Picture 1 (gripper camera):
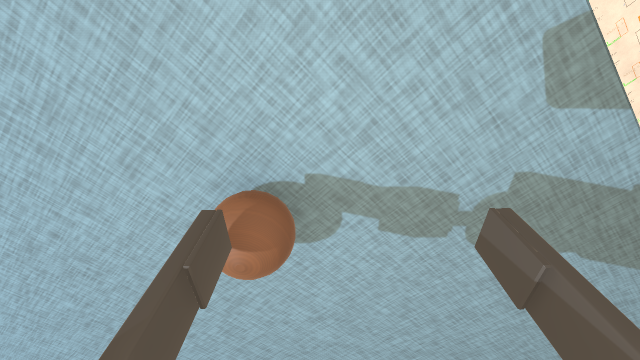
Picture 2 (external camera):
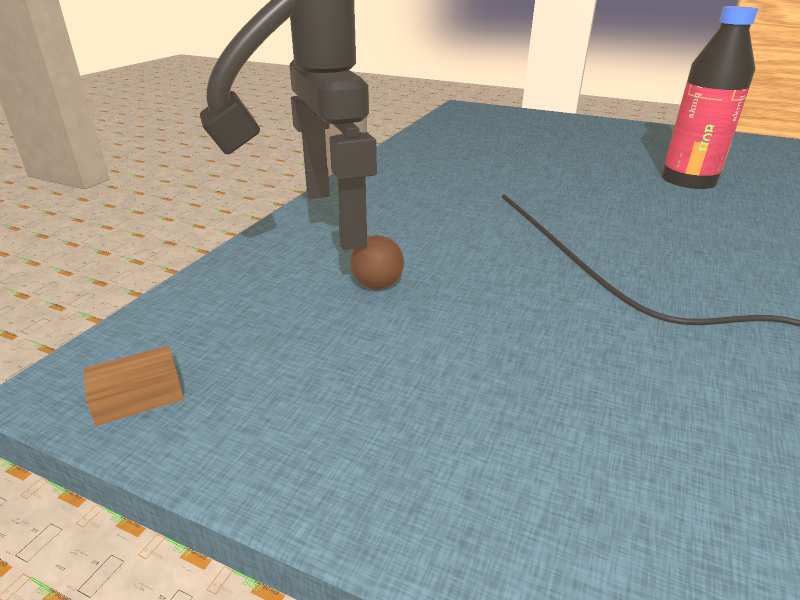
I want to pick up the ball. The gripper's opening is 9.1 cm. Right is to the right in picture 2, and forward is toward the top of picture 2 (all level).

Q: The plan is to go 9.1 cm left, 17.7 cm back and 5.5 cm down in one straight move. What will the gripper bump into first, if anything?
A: The table
